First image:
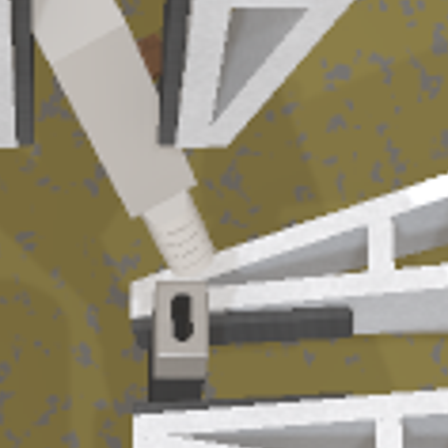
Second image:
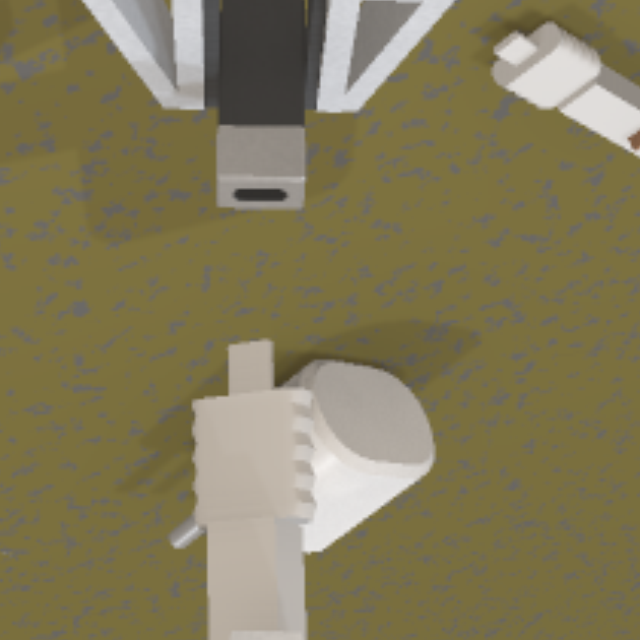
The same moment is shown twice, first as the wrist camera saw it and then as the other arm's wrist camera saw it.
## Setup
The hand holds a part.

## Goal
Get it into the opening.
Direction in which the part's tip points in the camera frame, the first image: [0.25, 0.27, 0.93]
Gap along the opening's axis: 17 mm
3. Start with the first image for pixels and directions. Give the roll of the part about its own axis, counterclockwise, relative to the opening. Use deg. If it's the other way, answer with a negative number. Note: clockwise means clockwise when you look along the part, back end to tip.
25
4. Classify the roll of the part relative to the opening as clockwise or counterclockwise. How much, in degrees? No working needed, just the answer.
Counterclockwise, 25 degrees
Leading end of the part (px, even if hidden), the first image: (183, 243)
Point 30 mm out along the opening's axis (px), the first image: (198, 195)
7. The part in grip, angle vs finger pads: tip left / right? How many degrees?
Right, 13 degrees
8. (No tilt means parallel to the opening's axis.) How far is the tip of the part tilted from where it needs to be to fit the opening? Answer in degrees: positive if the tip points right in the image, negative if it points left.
+13°
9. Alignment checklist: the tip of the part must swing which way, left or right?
left
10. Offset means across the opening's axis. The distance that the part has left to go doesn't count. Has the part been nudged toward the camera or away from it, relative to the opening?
Away from it
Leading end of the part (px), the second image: (250, 343)
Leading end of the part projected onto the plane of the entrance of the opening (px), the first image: (175, 310)
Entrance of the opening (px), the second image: (260, 195)
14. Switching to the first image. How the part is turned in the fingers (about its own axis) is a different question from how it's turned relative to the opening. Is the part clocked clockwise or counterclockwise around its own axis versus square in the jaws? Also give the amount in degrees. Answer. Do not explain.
Counterclockwise, 25 degrees
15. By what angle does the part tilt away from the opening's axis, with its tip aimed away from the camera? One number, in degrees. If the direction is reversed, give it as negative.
4
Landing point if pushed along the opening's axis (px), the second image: (252, 199)
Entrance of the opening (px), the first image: (182, 317)
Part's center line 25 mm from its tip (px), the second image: (256, 593)
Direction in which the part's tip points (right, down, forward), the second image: [-0.02, -0.97, 0.24]
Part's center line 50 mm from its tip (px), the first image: (71, 13)
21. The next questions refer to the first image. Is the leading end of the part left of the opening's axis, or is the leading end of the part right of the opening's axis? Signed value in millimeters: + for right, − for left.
-1
